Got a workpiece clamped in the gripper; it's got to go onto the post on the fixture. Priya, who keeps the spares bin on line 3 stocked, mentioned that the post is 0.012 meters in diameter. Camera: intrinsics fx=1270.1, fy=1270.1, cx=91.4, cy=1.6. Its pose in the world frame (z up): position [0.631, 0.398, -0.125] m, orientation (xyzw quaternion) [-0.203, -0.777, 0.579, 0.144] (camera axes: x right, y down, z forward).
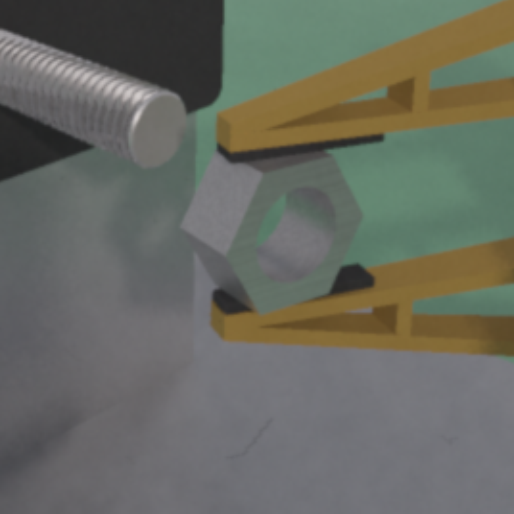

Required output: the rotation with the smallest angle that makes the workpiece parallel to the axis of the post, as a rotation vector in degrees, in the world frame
[-2, 0, 11]
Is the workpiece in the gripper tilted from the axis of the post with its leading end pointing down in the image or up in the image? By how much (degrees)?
4° up
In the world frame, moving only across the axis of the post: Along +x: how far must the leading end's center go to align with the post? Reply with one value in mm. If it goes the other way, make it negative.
-3.8
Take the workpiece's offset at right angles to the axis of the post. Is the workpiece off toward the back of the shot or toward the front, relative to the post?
Toward the front
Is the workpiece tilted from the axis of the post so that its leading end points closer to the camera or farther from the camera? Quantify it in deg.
10° farther
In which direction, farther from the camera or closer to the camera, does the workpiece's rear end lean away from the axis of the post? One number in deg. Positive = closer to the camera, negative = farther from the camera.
10
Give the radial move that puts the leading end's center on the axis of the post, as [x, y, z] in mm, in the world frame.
[-3.8, -0.9, 3.6]
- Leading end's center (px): x=248, y=207
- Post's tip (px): x=160, y=130
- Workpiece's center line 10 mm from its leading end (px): x=295, y=234
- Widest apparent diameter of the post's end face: 79 px
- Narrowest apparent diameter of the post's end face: 52 px
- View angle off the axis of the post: 49°
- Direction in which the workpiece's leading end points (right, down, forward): [-0.50, -0.21, 0.84]
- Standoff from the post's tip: 20.7 mm
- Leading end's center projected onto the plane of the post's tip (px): x=140, y=160
